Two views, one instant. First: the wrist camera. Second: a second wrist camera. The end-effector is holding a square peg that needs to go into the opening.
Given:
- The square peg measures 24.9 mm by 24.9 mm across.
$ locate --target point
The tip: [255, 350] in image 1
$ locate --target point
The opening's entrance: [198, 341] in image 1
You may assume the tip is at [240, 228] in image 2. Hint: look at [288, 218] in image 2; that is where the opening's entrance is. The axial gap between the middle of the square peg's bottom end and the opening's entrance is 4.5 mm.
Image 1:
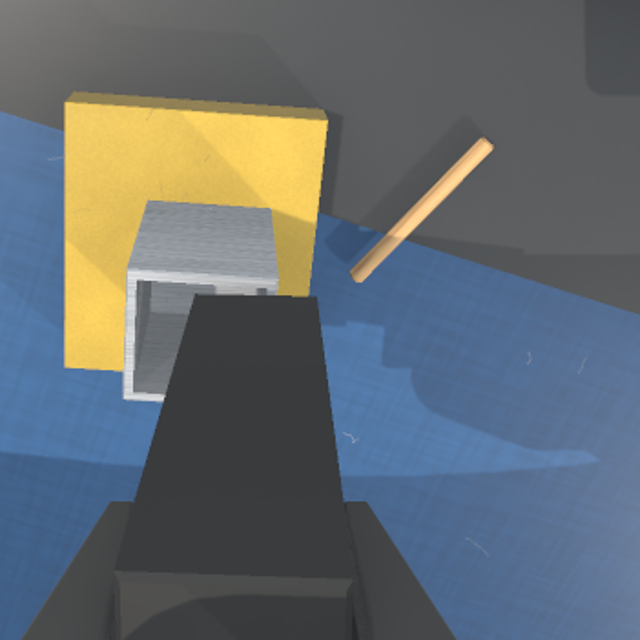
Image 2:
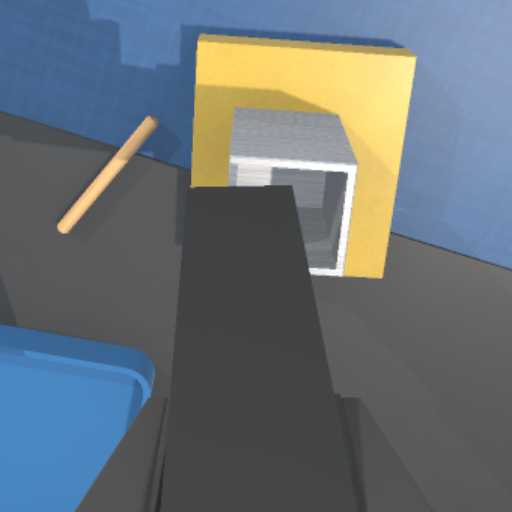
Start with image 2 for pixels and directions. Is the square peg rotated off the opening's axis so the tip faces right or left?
left

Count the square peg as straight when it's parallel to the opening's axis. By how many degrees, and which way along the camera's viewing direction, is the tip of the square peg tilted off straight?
6.6° toward the camera

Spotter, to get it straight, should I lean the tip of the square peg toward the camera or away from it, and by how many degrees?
Away from the camera, 6.6°

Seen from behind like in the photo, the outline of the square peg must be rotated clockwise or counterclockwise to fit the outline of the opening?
clockwise
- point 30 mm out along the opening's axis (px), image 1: [190, 426]
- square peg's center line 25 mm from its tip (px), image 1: [251, 408]
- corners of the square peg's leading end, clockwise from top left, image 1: [199, 296], [312, 298], [310, 403], [199, 400]
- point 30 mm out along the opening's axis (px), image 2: [295, 281]
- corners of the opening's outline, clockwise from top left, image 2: [237, 164], [348, 172], [335, 269], [231, 262]
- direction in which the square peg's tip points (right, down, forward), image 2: [-0.05, -0.44, 0.90]
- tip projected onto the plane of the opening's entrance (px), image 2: [240, 220]
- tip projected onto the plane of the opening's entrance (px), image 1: [254, 339]

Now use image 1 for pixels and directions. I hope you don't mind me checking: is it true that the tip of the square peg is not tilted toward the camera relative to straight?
Yes

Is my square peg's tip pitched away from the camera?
Yes.
